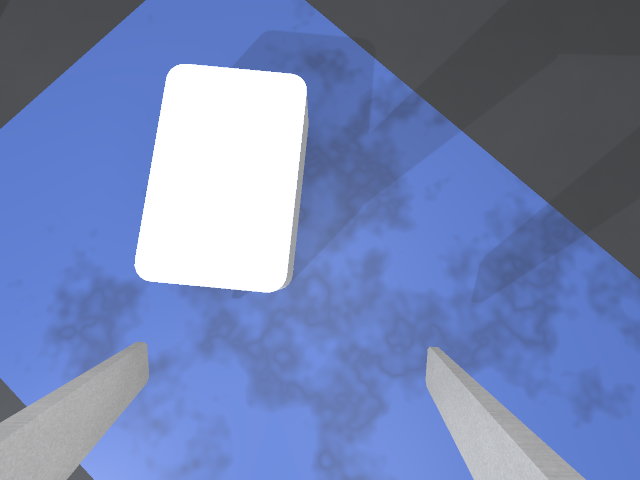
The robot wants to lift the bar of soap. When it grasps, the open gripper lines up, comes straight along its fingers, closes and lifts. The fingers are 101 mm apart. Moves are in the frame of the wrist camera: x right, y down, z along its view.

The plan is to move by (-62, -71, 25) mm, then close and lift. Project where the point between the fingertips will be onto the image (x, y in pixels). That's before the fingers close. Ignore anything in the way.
(154, 179)

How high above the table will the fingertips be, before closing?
7 mm

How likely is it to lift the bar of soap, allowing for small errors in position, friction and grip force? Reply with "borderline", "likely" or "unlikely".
unlikely
